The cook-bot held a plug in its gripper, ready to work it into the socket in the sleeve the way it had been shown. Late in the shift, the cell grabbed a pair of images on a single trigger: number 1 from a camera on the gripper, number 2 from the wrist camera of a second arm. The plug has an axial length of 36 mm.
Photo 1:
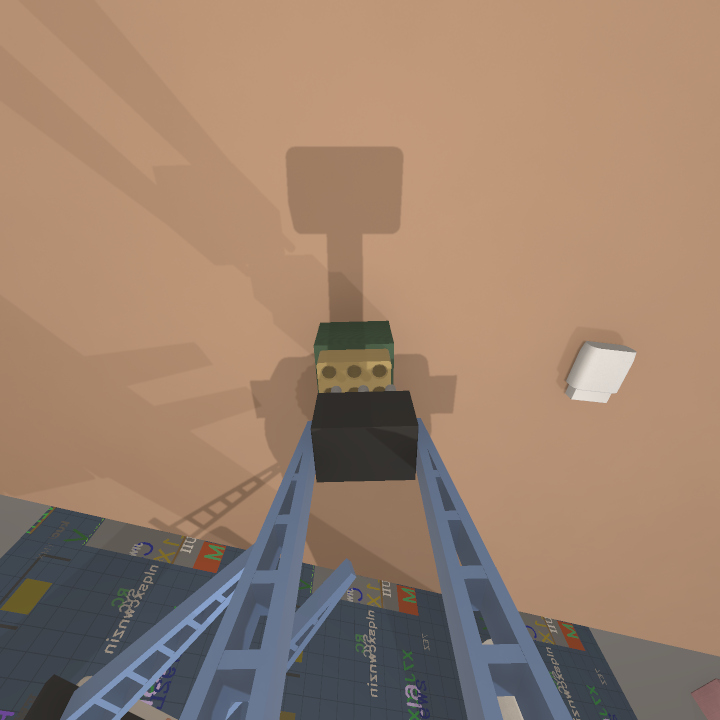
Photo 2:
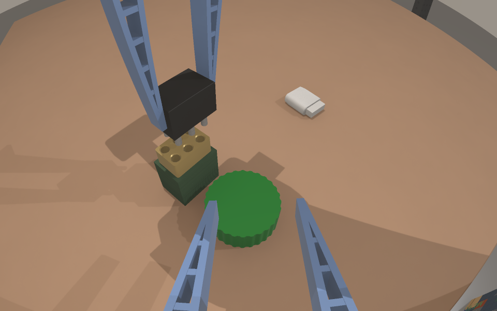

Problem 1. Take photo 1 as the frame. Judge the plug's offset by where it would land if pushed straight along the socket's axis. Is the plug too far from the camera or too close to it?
Too far from the camera, by 2 mm.

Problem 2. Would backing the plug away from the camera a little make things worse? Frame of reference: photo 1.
Yes

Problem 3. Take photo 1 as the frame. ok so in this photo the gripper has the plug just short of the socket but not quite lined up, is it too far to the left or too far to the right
too far to the right

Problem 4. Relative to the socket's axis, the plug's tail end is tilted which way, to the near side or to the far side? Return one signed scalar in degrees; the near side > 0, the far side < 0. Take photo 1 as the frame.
0

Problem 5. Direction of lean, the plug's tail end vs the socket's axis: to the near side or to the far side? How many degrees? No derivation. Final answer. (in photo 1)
0 degrees

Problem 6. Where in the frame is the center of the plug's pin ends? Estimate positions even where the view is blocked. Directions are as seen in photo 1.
[363, 401]

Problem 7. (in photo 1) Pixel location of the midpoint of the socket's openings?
[354, 383]

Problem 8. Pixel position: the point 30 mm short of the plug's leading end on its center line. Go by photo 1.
[364, 445]

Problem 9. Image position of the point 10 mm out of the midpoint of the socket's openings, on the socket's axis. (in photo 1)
[354, 394]

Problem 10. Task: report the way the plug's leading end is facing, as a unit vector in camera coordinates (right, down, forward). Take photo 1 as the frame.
[-0.01, -0.44, 0.90]

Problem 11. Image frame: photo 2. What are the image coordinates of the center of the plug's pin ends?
[186, 129]

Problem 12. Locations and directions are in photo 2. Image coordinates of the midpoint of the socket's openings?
[182, 143]

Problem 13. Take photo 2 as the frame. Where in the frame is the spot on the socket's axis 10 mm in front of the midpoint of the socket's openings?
[180, 134]

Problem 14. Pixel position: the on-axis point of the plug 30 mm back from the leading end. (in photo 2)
[180, 95]

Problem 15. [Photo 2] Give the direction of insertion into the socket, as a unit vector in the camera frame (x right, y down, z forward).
[-0.05, 0.64, 0.77]

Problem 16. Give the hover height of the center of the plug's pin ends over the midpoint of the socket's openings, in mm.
13 mm

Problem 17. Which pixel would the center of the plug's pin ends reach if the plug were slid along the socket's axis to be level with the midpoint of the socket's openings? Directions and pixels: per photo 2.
[188, 141]

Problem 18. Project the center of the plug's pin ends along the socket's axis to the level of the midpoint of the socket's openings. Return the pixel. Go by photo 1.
[363, 386]
